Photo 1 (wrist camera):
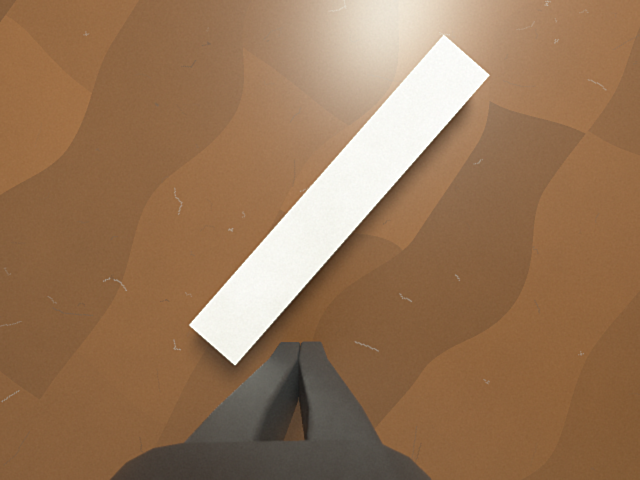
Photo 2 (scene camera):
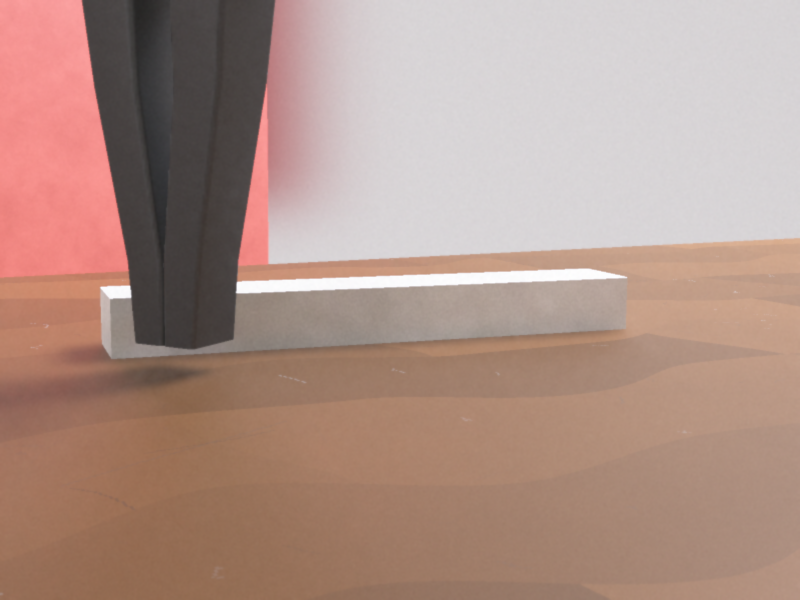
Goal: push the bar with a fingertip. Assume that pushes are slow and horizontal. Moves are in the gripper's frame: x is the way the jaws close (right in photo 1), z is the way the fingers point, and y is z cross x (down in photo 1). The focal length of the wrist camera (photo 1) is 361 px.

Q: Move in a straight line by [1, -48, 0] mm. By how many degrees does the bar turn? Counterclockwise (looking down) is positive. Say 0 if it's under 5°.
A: -17
